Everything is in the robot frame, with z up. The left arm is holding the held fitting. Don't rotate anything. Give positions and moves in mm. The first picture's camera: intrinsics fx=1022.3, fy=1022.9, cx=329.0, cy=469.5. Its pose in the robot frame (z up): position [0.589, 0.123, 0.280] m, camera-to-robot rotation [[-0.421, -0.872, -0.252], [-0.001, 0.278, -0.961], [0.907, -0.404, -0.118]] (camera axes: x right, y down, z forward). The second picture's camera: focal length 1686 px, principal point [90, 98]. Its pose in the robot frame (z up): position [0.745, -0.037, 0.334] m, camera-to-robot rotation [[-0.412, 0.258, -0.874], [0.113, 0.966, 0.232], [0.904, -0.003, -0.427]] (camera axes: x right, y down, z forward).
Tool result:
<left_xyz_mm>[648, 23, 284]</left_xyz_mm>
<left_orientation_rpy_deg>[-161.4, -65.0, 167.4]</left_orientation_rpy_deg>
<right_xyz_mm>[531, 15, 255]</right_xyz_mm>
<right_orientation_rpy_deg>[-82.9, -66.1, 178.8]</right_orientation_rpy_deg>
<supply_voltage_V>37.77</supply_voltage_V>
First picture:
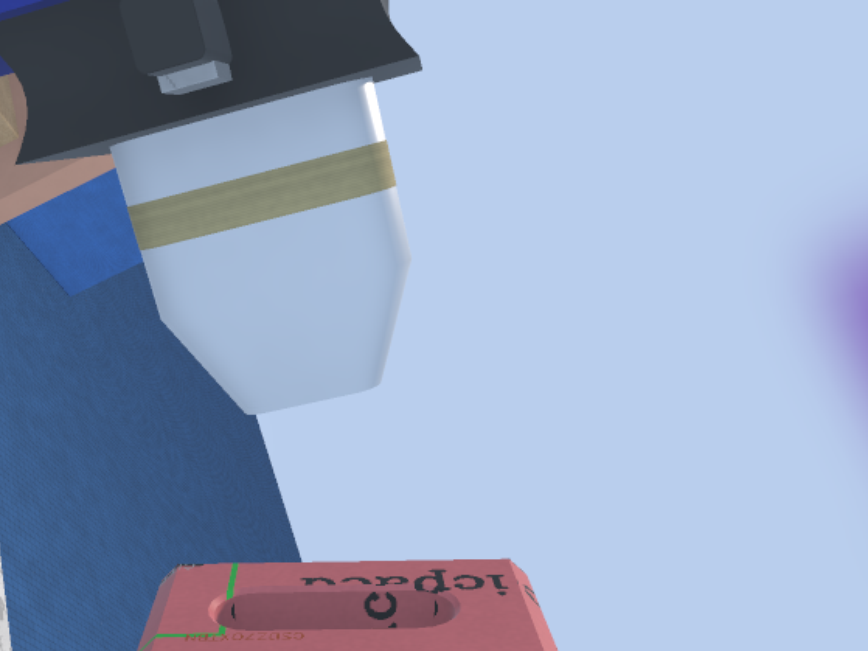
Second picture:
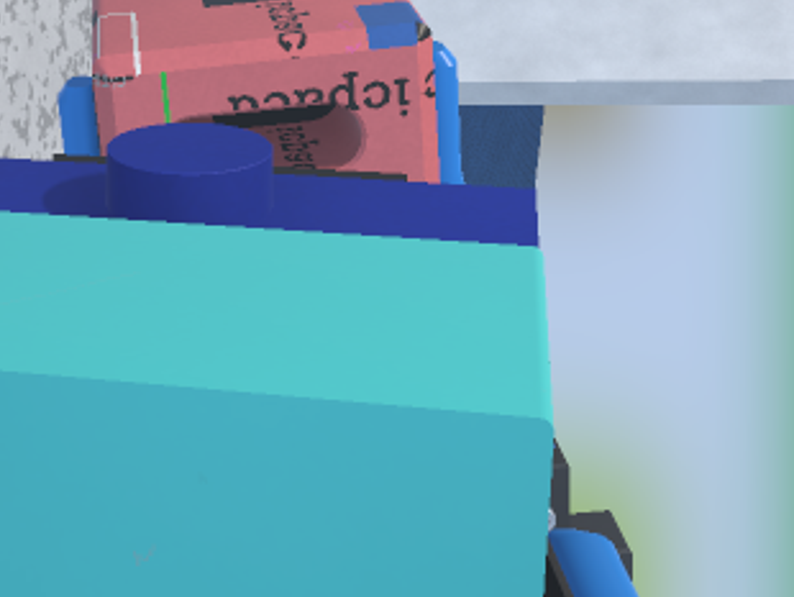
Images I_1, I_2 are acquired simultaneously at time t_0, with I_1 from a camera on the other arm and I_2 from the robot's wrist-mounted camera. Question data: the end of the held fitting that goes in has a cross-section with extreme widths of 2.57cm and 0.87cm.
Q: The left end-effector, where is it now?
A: [648, 23, 284]
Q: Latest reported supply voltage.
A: 37.77 V
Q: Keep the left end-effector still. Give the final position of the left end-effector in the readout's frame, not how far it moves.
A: [648, 23, 284]
